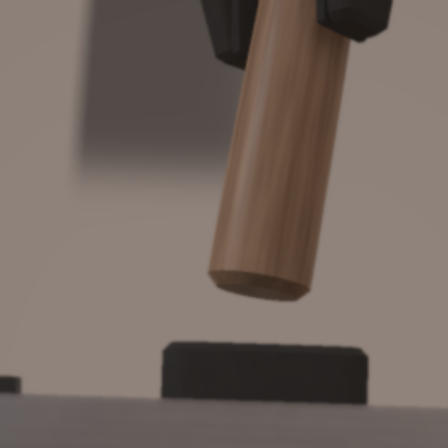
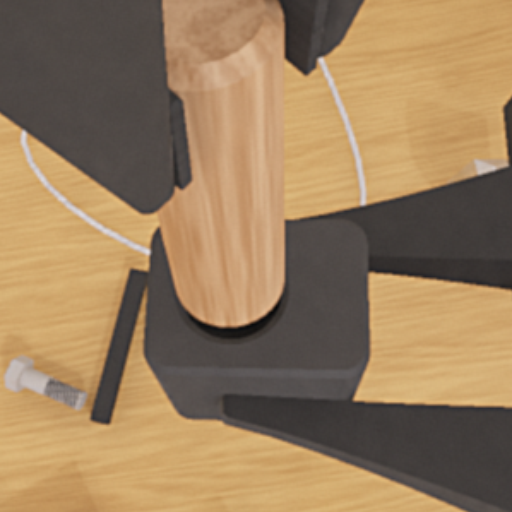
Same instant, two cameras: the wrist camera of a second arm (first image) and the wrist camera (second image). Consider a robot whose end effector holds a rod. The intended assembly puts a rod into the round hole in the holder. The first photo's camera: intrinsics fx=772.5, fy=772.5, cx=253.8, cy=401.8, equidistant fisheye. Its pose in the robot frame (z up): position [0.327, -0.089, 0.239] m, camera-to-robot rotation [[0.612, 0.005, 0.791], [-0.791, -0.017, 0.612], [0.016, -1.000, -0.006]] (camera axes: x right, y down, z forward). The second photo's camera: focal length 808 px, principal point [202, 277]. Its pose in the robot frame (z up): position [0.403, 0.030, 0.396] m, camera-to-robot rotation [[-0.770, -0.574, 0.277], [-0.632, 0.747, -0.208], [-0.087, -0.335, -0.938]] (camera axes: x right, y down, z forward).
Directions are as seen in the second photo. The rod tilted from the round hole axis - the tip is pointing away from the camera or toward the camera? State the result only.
Toward
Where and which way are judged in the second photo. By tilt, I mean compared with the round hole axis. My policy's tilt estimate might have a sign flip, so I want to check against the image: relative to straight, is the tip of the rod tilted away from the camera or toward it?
The tip is tilted toward the camera.
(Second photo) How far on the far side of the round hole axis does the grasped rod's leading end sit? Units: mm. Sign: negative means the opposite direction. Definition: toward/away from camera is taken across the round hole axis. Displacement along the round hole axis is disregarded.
-2.8
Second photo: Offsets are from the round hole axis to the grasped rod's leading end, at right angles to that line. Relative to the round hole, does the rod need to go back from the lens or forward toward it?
Back from the lens, 2.8 mm.
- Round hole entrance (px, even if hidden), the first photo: [269, 353]
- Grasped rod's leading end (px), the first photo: [256, 292]
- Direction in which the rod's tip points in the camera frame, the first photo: [-0.17, 0.99, 0.00]
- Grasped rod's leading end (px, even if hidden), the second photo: [230, 282]
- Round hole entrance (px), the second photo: [231, 288]
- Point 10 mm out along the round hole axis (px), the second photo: [228, 270]
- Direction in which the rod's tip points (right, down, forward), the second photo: [0.09, 0.48, 0.88]
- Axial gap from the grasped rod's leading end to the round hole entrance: 11.1 mm
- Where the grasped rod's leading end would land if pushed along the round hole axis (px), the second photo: [233, 302]
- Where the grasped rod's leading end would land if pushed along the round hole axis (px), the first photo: [255, 352]
